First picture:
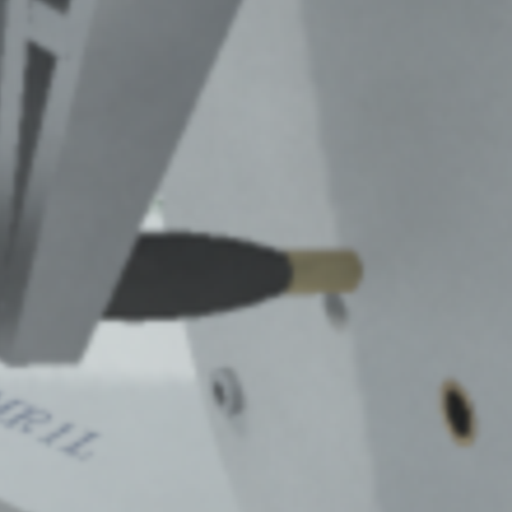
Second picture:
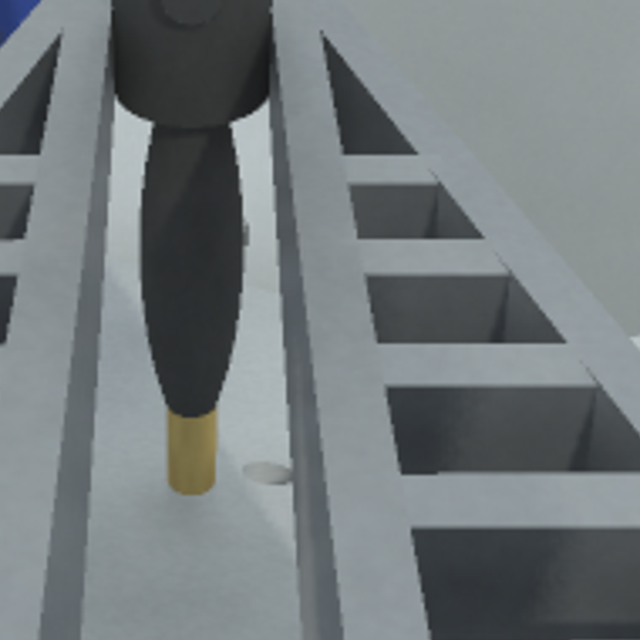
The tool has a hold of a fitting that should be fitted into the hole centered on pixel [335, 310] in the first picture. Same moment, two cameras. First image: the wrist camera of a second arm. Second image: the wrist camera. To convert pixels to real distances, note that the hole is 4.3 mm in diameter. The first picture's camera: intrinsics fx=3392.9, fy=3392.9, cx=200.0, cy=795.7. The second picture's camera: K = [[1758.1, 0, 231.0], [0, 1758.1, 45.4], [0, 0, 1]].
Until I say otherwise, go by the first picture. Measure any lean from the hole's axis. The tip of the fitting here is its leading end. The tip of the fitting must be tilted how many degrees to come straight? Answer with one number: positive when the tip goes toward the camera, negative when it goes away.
+14°

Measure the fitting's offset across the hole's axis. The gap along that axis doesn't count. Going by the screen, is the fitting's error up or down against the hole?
The error is up on the screen.

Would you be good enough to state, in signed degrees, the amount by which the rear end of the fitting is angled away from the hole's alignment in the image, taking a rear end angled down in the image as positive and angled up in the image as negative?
-11°

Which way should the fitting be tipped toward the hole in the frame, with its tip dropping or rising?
rising

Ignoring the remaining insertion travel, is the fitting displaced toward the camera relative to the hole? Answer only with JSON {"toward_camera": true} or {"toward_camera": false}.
{"toward_camera": true}
